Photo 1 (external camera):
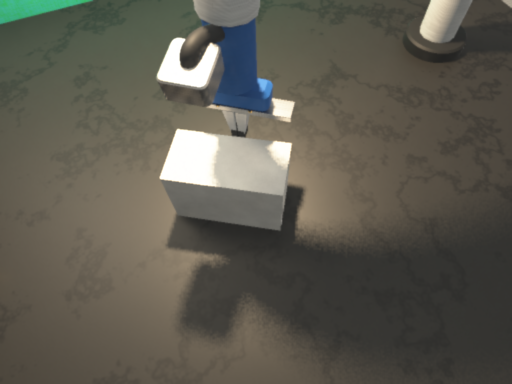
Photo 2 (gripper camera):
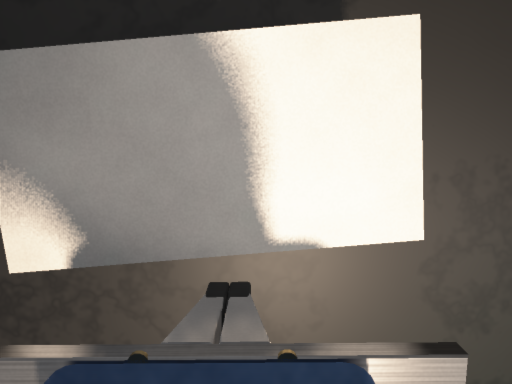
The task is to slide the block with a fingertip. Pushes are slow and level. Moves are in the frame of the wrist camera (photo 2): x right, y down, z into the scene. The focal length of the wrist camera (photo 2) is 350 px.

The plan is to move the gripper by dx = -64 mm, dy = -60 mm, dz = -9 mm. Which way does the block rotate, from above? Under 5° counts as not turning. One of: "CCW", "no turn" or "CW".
CW
